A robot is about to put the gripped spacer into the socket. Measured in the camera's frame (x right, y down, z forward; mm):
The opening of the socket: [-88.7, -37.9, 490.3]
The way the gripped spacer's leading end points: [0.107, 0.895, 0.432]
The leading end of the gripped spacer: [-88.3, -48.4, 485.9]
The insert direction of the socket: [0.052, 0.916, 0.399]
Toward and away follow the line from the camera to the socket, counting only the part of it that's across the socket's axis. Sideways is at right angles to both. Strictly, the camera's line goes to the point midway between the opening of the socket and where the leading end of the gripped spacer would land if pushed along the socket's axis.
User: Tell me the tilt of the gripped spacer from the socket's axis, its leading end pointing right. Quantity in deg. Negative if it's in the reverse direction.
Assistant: 3
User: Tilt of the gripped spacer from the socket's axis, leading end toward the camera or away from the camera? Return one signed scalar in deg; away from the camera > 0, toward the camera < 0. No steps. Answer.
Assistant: 2
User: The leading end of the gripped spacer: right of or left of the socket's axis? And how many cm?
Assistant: right, 0.10 cm
